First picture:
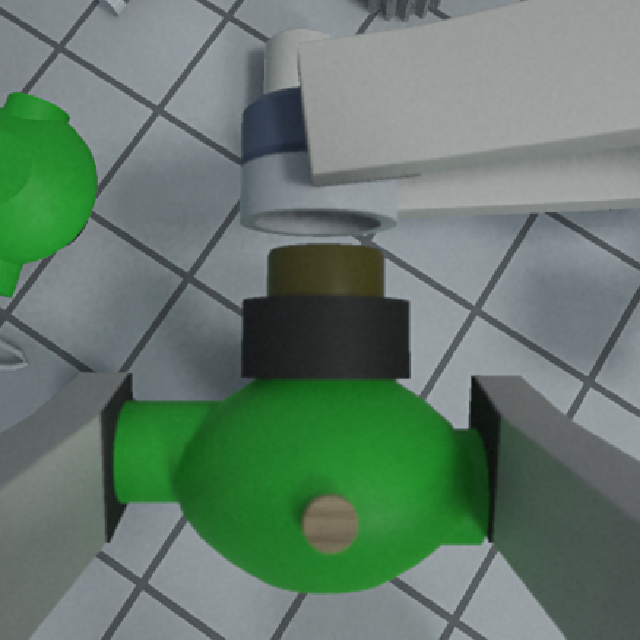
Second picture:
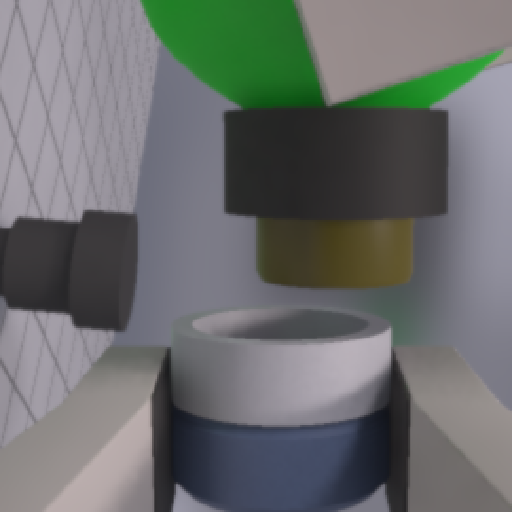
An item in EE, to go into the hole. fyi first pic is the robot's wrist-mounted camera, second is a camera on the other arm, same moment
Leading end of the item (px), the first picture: x=326, y=251
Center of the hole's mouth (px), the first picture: x=318, y=224
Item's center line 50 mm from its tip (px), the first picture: x=324, y=518
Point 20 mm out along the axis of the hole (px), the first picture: x=317, y=322
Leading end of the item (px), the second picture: x=334, y=278
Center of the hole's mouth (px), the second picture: x=280, y=322
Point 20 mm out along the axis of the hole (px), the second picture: x=280, y=187
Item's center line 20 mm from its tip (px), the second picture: x=335, y=140
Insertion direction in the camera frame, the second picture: [0.00, 1.00, 0.08]
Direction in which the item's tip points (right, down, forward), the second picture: [0.00, 1.00, 0.08]
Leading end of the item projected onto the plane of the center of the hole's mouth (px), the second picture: x=334, y=324
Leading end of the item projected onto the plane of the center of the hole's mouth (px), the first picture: x=326, y=217

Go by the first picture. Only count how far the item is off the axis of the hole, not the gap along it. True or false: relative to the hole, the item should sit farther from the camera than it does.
True

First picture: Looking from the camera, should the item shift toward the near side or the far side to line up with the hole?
Far side

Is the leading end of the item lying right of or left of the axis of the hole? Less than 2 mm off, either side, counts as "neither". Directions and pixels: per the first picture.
neither

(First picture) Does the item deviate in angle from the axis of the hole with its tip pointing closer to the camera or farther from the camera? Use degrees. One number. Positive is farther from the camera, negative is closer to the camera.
0

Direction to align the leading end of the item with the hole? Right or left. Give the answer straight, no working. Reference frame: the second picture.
Left

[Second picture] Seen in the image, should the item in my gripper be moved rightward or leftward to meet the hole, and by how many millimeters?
Leftward, 8 mm
